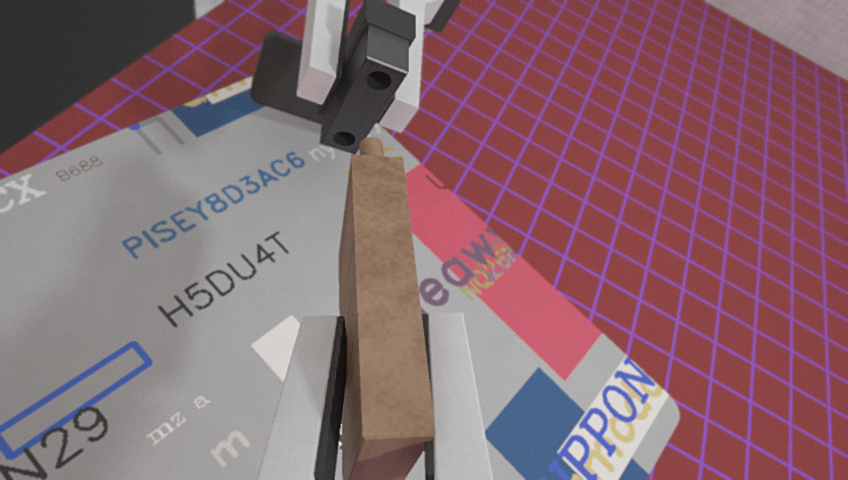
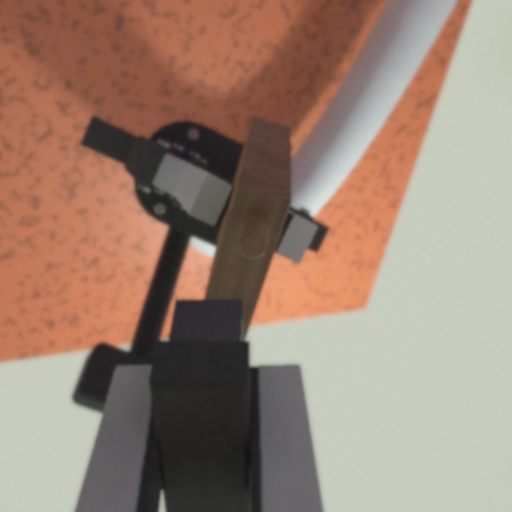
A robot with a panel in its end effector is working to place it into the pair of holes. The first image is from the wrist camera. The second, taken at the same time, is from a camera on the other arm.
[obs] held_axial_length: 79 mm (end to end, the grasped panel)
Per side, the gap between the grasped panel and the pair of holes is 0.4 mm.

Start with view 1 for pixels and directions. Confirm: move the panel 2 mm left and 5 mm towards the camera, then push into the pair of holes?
Not yet. Swing the panel's rear end 5° left and 6° away from the camera, pivoting on its tip. Turn it 16° clockwise, as seen from its rear end. Then make that move, and push it straight in.

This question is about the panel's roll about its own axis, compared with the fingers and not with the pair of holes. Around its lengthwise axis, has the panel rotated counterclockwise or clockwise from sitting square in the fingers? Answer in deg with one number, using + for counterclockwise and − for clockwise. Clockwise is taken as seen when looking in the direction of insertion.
-11
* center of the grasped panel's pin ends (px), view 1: (365, 178)
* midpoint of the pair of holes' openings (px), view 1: (360, 111)
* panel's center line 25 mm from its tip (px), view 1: (369, 250)
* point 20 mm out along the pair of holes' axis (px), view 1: (357, 165)
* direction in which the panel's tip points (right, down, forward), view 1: [-0.11, -0.80, 0.59]
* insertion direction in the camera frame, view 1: [-0.01, -0.86, 0.51]
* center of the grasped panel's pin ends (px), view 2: (236, 299)
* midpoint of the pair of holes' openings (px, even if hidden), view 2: (213, 376)
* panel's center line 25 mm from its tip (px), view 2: (243, 251)
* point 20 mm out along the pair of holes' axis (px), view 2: (218, 314)
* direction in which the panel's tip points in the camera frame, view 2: [-0.06, 0.44, -0.89]
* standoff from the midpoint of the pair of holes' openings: 20 mm
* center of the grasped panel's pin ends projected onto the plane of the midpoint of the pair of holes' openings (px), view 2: (233, 362)
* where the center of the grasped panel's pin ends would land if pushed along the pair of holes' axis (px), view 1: (368, 124)
